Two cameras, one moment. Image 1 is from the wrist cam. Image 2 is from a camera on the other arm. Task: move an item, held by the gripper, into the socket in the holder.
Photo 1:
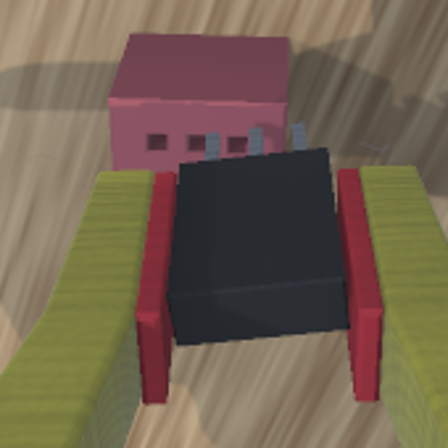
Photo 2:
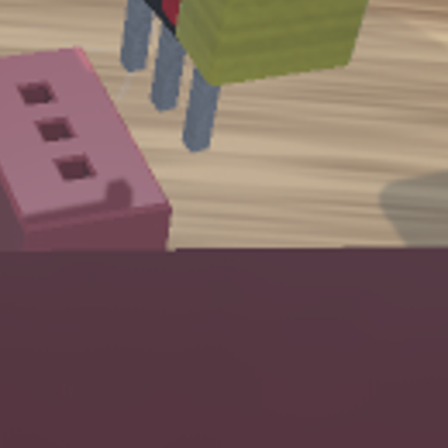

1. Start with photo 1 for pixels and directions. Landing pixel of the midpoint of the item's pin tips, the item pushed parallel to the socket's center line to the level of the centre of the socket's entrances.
(257, 105)

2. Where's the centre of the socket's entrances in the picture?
(197, 145)

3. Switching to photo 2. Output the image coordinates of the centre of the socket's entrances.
(55, 129)

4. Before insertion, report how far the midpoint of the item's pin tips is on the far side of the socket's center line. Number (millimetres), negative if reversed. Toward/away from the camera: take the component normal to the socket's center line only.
-4.7

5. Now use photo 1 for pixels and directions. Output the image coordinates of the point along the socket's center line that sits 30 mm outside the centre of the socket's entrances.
(174, 285)

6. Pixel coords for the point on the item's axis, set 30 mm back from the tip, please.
(258, 283)

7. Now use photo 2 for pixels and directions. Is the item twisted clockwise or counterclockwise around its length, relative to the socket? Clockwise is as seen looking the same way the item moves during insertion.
Counterclockwise

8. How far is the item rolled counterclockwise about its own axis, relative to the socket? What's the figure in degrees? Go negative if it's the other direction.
8

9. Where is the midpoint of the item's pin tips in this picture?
(163, 104)

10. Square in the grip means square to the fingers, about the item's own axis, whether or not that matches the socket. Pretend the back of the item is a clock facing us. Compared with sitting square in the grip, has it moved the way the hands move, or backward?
It has moved backward, 6°.

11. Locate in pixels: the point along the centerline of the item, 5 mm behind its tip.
(171, 52)

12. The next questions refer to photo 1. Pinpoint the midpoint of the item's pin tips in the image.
(255, 133)

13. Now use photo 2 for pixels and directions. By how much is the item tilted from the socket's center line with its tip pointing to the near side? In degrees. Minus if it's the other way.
-2

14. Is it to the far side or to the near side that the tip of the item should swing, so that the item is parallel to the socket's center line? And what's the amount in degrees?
Near side, 2°

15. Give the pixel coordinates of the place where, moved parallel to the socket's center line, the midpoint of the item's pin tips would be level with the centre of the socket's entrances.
(153, 176)

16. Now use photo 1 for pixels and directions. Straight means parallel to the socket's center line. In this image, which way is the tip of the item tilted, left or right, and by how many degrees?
Left, 2 degrees

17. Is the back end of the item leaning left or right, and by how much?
Right, 2°
